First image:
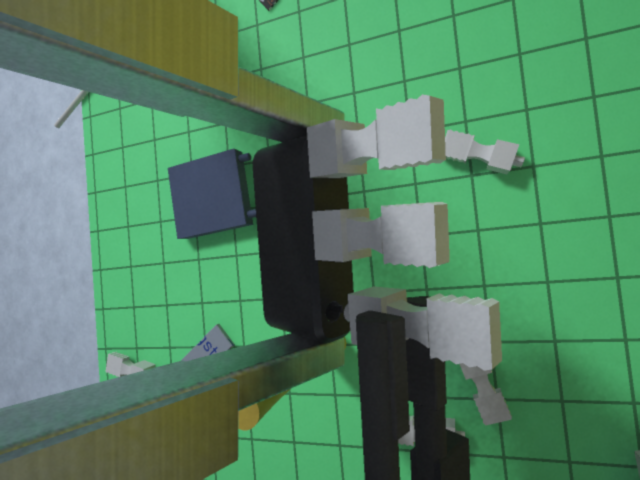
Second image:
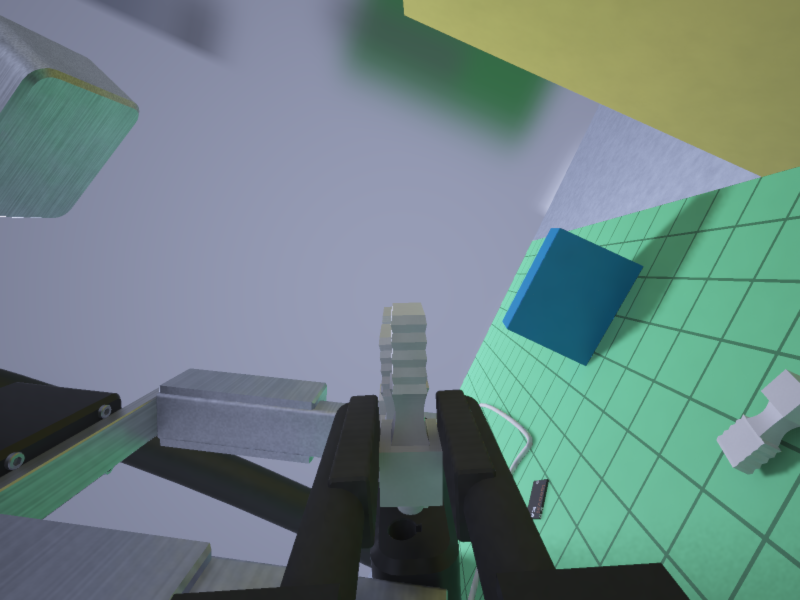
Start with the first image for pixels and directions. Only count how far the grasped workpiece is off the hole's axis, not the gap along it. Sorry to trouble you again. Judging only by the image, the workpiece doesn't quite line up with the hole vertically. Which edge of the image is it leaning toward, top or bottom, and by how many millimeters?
Top, 1.1 mm
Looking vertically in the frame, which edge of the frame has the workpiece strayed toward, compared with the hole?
The top edge
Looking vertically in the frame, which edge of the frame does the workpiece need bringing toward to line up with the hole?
The bottom edge
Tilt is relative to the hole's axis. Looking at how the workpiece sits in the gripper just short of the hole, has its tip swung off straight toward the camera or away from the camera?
Its tip has swung 2° toward the camera.
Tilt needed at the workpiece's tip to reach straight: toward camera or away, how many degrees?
Away, 2°
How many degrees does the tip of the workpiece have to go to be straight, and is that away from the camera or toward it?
2°, away from the camera
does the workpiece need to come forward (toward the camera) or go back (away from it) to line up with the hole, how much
forward, 2.2 mm
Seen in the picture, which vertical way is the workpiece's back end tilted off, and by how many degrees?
Up, 2°
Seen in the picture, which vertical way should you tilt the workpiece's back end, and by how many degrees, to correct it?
Down, 2°
